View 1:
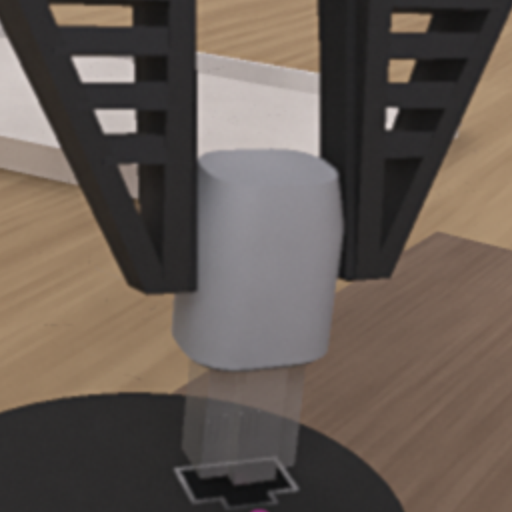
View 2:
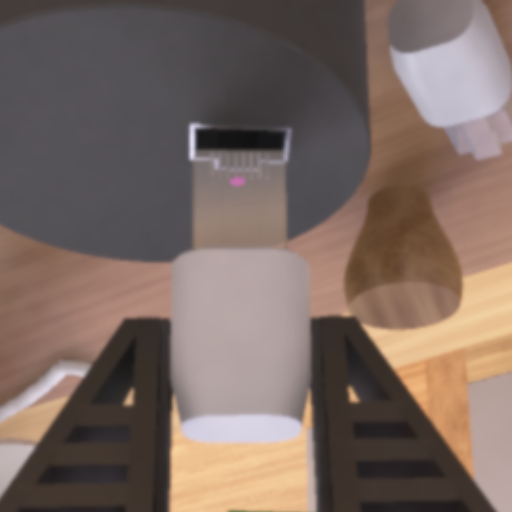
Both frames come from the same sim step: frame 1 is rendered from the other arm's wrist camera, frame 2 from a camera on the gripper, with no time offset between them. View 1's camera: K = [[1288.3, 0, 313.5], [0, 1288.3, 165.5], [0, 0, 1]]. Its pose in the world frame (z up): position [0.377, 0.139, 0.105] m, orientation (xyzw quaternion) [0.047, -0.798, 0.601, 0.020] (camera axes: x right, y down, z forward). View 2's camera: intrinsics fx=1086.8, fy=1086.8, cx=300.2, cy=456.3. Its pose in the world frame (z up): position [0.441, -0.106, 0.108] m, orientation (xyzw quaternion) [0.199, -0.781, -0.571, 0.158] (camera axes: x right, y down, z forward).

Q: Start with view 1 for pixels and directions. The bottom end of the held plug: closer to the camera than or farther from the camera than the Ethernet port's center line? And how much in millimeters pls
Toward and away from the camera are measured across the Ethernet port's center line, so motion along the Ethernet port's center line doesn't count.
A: 0.0 mm

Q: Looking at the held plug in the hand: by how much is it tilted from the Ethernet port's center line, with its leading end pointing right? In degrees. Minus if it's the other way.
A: -1

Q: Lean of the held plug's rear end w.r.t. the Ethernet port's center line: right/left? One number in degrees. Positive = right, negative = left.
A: 1

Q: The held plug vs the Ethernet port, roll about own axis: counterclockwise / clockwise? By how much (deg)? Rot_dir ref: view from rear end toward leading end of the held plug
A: 3° counterclockwise

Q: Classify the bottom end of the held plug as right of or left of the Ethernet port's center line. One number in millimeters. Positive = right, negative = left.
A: 0.0

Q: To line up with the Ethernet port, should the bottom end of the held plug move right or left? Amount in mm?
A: 0.0 mm

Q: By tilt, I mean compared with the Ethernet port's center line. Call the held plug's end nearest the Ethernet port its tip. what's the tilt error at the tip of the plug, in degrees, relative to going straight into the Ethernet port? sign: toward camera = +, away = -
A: -2°

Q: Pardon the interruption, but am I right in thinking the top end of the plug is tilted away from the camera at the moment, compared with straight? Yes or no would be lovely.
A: No
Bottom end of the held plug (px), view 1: (237, 458)
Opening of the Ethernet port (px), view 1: (236, 479)
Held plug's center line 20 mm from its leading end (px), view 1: (253, 302)
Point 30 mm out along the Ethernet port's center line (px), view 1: (255, 239)
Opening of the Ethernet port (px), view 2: (239, 144)
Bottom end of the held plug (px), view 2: (239, 162)
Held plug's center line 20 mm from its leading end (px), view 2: (240, 305)
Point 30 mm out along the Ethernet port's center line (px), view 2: (240, 356)
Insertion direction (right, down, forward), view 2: [-0.02, -0.95, 0.30]
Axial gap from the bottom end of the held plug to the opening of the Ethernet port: 2.8 mm
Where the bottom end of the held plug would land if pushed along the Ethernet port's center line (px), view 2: (239, 143)
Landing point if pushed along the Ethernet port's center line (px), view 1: (235, 479)

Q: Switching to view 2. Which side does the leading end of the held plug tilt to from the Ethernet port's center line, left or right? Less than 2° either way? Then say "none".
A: none

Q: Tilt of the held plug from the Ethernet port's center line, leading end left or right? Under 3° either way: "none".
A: none
